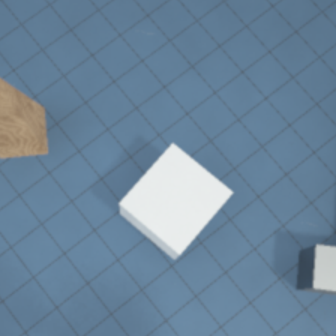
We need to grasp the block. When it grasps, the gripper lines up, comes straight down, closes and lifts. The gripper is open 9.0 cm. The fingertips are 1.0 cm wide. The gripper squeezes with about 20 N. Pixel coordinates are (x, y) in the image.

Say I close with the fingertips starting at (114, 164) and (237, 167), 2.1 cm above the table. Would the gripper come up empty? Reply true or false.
true
